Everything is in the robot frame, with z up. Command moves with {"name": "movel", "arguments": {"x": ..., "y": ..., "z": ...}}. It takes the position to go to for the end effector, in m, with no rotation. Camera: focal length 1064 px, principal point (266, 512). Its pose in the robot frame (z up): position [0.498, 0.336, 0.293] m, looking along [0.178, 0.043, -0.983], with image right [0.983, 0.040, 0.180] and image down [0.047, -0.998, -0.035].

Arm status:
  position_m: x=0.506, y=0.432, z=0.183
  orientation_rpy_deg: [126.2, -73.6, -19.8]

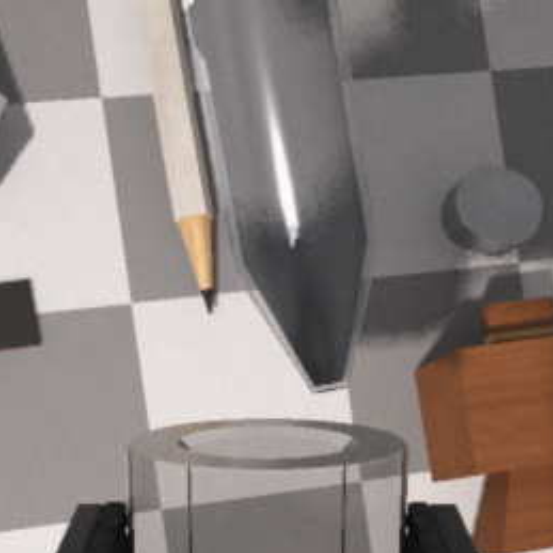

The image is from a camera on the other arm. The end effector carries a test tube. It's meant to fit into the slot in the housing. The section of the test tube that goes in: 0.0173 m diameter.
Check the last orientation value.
[126.2, -73.6, -19.8]
